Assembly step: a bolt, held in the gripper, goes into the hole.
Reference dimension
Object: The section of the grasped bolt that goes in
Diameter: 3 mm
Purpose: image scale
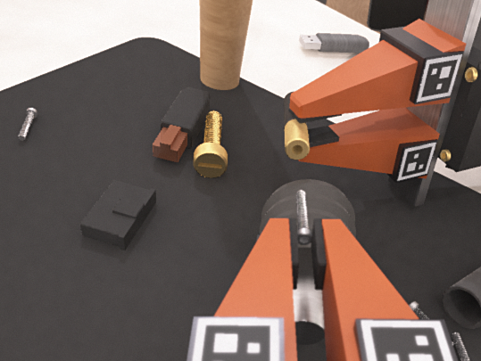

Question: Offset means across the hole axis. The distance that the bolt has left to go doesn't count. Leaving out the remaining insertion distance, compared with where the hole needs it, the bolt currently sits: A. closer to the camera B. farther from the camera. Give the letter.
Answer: A
